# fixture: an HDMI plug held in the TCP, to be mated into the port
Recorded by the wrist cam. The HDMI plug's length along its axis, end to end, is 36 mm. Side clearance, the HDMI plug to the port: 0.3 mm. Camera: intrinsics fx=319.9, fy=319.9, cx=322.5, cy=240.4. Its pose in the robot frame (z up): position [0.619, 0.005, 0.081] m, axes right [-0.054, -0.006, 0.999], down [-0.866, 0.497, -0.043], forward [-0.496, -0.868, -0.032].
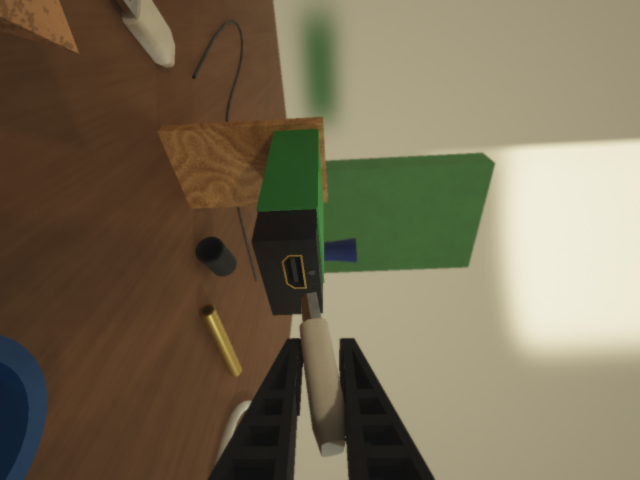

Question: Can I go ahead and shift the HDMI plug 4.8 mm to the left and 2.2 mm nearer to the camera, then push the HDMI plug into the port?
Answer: Not yet. Swing the HDMI plug's tail end 9.6° to the left, pivoting on its tip. Turn it 3.3° anticlockwise, as seen from its tail end. Then make that move, and slide it straight in.
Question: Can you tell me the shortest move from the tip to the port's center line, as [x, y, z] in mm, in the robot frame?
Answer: [2.7, 0.7, -4.5]
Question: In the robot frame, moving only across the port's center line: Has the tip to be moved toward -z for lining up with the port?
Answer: yes
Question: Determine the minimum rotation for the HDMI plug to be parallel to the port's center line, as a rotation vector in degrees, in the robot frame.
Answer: [-9, -2, -1]
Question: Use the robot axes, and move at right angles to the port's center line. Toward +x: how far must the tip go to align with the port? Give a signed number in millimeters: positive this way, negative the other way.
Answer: 2.7
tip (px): (308, 307)
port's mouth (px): (294, 272)
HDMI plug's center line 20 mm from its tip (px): (320, 375)
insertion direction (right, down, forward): [-0.01, -0.70, 0.72]
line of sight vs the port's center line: 50.0°
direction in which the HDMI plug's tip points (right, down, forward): [-0.17, -0.69, 0.70]
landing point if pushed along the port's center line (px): (309, 278)
